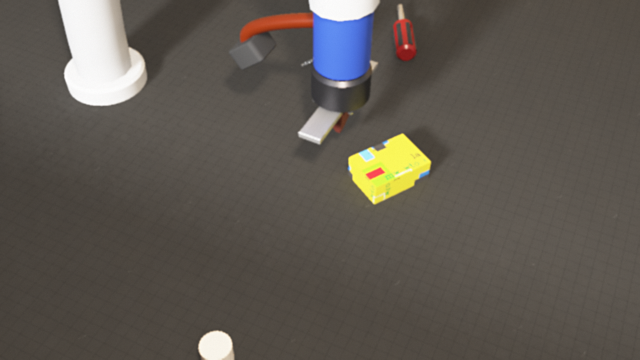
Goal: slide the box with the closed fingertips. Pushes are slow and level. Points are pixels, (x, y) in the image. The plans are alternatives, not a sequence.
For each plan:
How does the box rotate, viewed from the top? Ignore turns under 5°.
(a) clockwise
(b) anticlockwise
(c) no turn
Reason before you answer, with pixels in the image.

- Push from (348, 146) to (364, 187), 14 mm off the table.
Center of mass: (388, 168)
Looking along the push, its line passes 32 mm right of the center of mass.
Pushing on the right turns it counterclockwise.
Answer: b

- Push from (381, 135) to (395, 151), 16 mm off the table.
Center of mass: (388, 168)
Looking along the push, its line passes 16 mm left of the center of mass.
Pushing on the left turns it clockwise.
Answer: a

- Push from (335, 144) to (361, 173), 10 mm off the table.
Center of mass: (388, 168)
Looking along the push, its line passes 27 mm right of the center of mass.
Pushing on the right turns it counterclockwise.
Answer: b

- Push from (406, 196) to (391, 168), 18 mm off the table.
Center of mass: (388, 168)
The line of the push goes through the center of mass.
That leaves almost no lever to turn it.
Answer: c

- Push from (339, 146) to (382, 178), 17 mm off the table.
Center of mass: (388, 168)
Looking along the push, its line passes 18 mm right of the center of mass.
Pushing on the right turns it counterclockwise.
Answer: b
